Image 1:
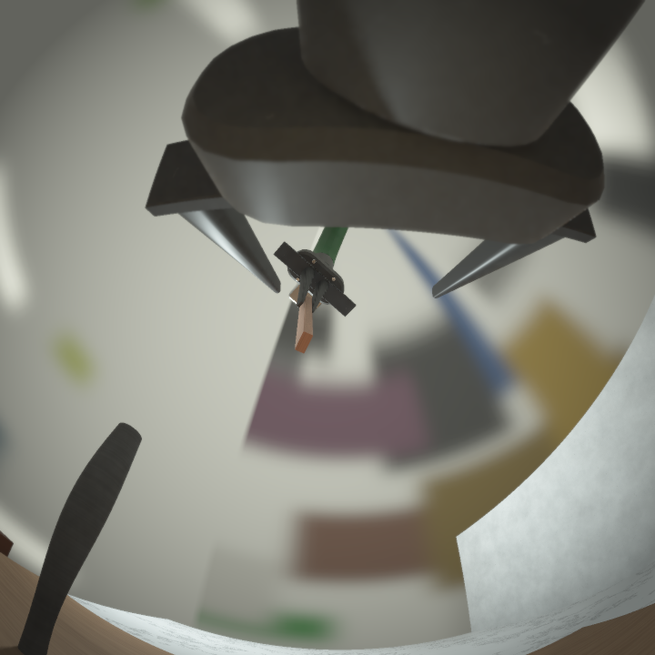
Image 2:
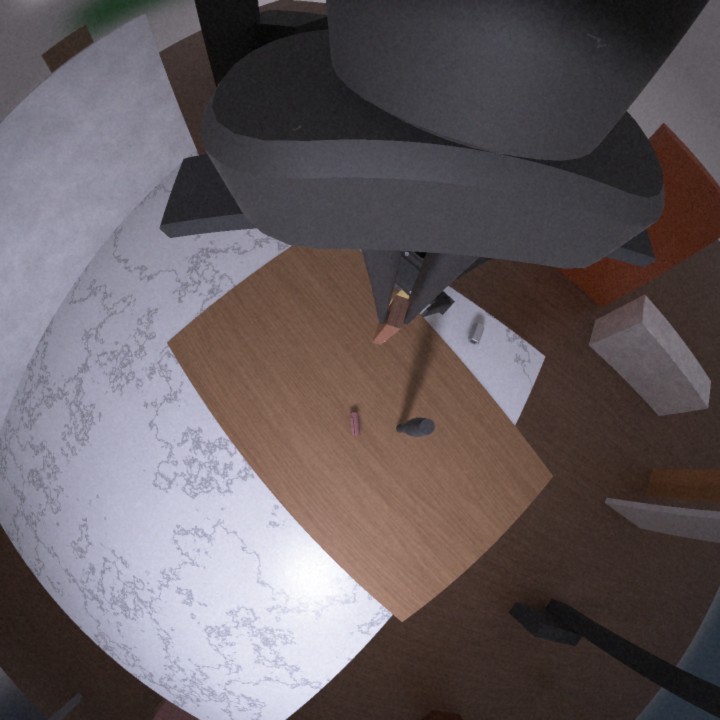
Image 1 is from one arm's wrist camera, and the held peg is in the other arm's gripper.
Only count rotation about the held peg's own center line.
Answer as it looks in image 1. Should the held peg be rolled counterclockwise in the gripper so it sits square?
No
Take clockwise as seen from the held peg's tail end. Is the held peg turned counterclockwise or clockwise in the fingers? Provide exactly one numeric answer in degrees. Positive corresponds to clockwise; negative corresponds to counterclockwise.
16
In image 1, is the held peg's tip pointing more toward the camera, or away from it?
Toward
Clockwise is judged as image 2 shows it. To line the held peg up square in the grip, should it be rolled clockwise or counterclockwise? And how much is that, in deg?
16° counterclockwise
